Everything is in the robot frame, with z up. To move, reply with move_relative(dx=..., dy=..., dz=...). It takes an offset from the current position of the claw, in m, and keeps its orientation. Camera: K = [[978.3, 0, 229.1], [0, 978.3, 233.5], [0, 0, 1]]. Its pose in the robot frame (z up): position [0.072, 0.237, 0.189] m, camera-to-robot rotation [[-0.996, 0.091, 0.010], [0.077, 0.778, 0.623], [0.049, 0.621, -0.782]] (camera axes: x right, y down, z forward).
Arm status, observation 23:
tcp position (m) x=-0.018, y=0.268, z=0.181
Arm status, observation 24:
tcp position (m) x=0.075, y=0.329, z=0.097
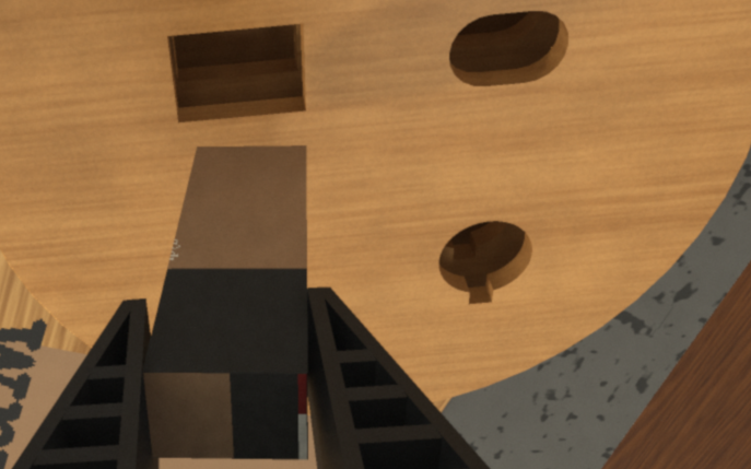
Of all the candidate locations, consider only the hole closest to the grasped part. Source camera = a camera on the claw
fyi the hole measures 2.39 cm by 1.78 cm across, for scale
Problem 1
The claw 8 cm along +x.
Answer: move_relative(dx=0.080, dy=0.000, dz=0.000)

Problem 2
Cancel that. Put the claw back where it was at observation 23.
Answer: move_relative(dx=-0.093, dy=-0.061, dz=0.084)

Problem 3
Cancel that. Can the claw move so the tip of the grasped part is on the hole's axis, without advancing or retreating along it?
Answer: move_relative(dx=0.001, dy=-0.012, dz=0.000)
